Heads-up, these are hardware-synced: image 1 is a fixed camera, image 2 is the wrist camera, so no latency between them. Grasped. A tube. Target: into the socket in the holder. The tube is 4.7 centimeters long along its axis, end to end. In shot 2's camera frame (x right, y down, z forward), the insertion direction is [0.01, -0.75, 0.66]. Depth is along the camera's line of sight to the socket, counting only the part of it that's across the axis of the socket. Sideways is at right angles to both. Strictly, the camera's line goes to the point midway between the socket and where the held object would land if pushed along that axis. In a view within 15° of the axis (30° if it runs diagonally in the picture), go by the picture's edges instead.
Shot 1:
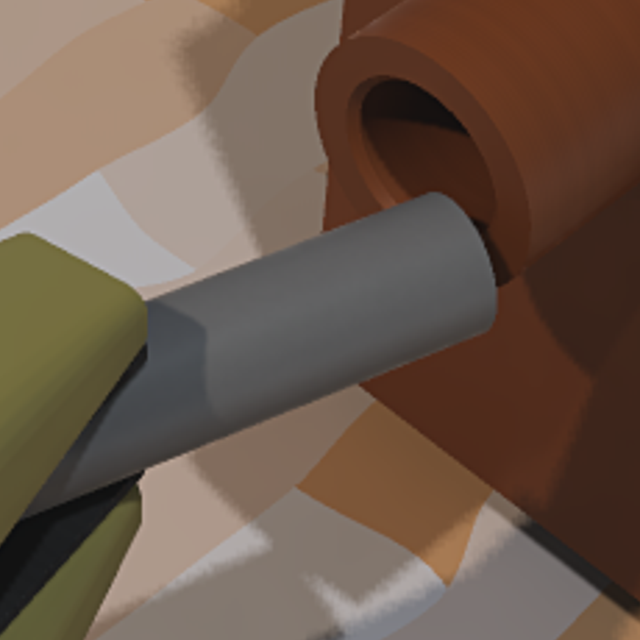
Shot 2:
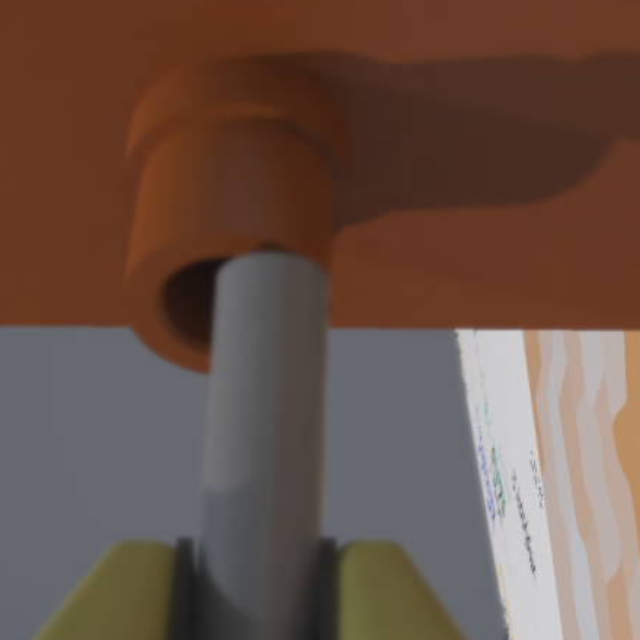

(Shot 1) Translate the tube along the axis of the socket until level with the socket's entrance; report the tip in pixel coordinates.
(469, 252)
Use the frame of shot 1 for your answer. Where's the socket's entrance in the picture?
(420, 165)
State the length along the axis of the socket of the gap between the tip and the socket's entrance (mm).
1.5 mm
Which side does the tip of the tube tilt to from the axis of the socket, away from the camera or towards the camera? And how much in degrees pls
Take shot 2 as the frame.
towards, 15.3°
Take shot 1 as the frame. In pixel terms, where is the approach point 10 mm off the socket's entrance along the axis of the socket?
(320, 236)
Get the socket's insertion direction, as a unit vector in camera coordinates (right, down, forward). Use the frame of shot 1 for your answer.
[0.70, -0.47, 0.53]
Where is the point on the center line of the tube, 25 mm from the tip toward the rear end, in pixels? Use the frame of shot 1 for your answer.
(138, 387)
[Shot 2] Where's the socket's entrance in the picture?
(227, 309)
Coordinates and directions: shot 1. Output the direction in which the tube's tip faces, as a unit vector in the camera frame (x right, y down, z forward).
[0.86, -0.31, 0.40]
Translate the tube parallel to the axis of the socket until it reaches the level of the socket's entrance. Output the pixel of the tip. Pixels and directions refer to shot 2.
(274, 270)
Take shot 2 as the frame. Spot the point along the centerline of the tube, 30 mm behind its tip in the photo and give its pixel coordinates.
(258, 597)
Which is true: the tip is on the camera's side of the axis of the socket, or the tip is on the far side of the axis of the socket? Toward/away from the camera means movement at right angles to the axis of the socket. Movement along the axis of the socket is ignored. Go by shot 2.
camera's side
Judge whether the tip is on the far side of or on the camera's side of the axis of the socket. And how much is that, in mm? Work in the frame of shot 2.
camera's side, 5.6 mm
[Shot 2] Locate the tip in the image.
(273, 282)
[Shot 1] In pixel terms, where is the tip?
(455, 263)
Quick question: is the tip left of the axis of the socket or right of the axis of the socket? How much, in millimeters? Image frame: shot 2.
right, 4.2 mm
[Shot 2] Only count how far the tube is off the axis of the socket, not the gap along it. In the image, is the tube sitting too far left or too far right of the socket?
Right
